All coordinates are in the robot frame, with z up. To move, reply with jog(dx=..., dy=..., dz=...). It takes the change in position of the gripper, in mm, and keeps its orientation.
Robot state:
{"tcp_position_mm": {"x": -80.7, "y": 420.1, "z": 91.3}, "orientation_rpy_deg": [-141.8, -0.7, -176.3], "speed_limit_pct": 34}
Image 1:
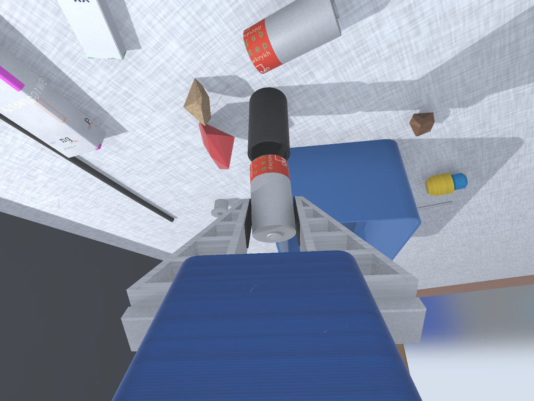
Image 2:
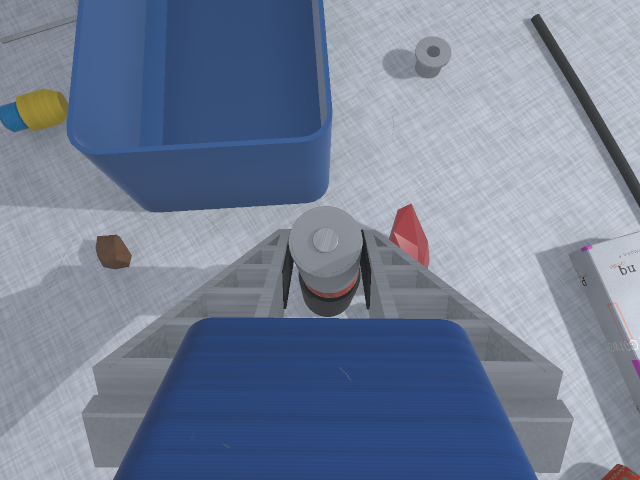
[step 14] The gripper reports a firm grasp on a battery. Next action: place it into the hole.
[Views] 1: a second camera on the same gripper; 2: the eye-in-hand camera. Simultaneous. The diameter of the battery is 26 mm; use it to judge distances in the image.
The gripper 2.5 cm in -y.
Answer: jog(dx=0.0, dy=-25.0, dz=0.0)
